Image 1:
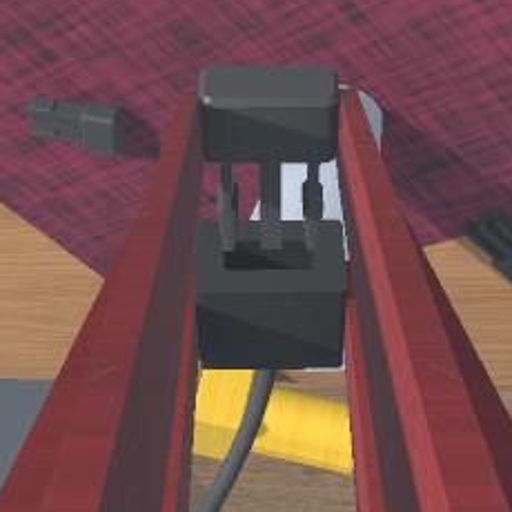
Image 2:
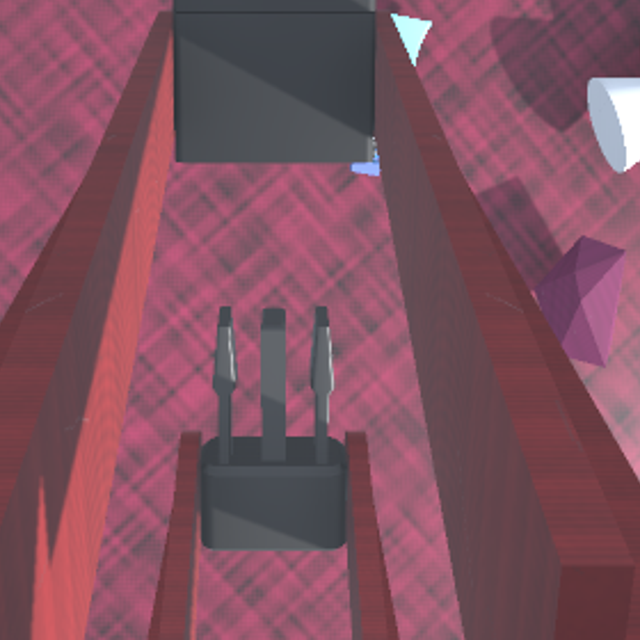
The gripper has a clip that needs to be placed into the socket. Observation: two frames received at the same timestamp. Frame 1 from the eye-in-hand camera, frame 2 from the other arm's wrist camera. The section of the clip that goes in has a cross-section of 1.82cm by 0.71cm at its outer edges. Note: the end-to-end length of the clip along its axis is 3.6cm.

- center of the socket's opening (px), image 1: (270, 254)
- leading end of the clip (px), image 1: (270, 236)
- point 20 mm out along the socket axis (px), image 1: (269, 185)
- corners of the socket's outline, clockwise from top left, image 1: (223, 240), (316, 239), (317, 269), (222, 270)
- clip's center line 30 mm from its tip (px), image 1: (269, 109)
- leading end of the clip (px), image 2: (273, 316)
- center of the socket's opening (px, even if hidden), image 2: (274, 145)
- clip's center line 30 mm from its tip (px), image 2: (273, 499)
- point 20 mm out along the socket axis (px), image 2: (274, 264)
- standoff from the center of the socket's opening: 2.2 cm
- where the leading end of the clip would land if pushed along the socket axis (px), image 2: (273, 173)
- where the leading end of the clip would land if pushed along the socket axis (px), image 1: (271, 314)
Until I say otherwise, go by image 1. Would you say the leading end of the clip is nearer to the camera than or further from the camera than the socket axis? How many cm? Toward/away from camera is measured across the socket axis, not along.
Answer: nearer, 1.5 cm
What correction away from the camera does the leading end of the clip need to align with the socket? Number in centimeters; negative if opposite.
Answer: 1.5
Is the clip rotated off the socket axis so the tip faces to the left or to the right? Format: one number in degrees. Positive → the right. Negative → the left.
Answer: 0
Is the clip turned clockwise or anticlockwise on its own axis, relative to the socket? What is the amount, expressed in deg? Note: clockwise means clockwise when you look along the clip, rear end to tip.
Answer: 0°
